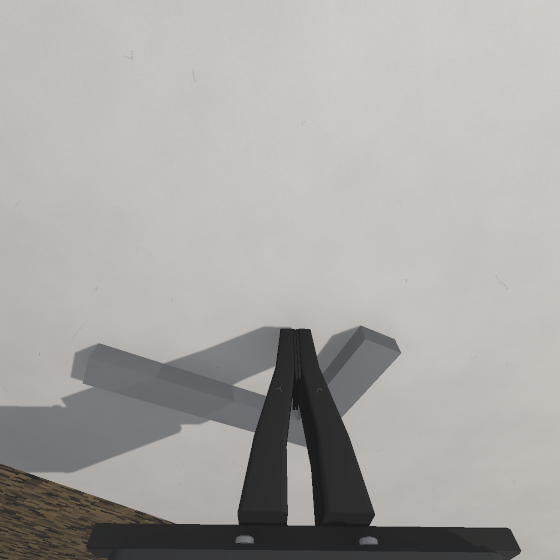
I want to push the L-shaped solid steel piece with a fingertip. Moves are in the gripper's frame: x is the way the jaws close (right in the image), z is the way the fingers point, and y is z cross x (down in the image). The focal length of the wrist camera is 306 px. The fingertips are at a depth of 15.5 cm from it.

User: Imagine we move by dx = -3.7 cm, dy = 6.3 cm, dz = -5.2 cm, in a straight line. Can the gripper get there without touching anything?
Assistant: Yes.

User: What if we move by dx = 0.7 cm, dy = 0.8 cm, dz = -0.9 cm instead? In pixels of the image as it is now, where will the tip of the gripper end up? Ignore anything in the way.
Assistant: (309, 370)
